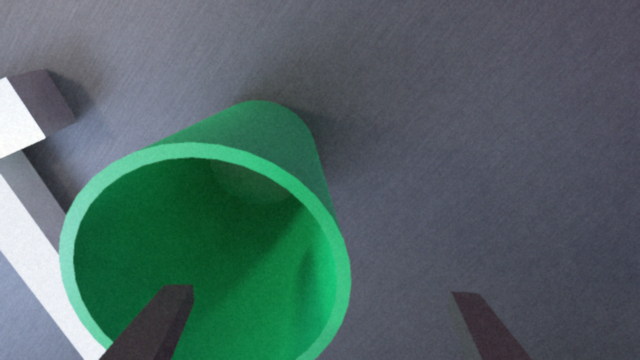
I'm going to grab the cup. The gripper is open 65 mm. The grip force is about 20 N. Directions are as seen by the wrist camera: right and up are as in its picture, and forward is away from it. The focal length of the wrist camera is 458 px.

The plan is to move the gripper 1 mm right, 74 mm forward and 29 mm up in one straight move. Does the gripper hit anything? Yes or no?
No

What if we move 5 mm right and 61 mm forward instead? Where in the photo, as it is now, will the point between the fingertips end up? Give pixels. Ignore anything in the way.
(333, 256)

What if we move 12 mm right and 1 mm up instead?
(369, 293)

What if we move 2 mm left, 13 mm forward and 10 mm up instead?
(313, 250)
